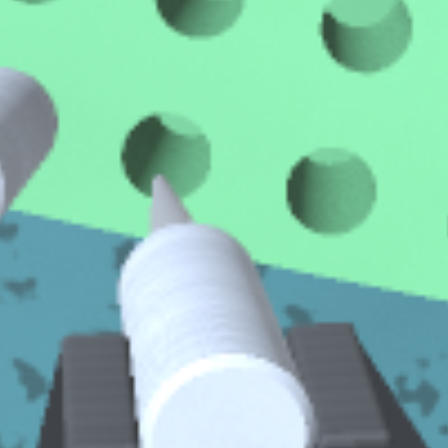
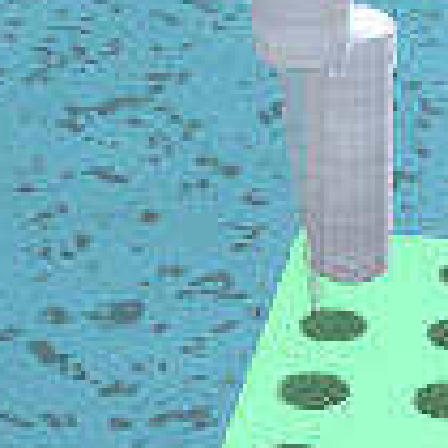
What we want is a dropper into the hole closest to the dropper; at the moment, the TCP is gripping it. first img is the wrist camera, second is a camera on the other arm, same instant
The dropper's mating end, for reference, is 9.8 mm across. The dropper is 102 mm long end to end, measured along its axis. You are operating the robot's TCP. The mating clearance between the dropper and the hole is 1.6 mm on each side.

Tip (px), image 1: (159, 181)
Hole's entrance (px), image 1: (166, 157)
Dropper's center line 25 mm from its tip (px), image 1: (171, 226)
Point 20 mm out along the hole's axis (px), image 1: (154, 185)
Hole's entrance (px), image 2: (332, 325)
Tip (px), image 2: (316, 310)
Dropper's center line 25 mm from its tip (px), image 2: (310, 194)
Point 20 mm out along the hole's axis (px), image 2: (331, 226)
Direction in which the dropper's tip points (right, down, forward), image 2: [0.00, 0.67, 0.74]
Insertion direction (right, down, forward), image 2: [-0.02, 0.78, 0.63]
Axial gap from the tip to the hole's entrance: 2.9 mm
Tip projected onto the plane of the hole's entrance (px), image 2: (316, 323)
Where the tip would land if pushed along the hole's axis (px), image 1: (161, 177)
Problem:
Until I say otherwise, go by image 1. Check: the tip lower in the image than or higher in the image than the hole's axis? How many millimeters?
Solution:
3.0 mm lower
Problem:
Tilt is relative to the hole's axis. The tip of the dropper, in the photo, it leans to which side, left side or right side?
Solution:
left
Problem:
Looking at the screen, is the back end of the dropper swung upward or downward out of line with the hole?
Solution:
downward
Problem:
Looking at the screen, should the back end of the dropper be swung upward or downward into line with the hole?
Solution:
upward
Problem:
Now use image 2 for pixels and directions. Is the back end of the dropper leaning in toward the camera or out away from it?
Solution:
toward
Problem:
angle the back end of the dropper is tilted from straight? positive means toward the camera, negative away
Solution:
+9°
